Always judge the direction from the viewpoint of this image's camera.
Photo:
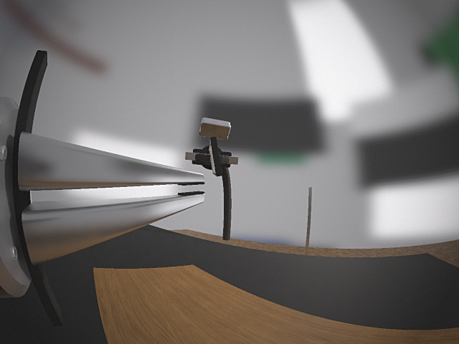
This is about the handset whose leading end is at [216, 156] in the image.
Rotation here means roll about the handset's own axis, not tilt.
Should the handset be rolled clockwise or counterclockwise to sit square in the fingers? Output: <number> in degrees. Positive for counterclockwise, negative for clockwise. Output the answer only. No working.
-15
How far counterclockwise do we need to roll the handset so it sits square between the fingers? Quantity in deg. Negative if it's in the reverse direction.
-15
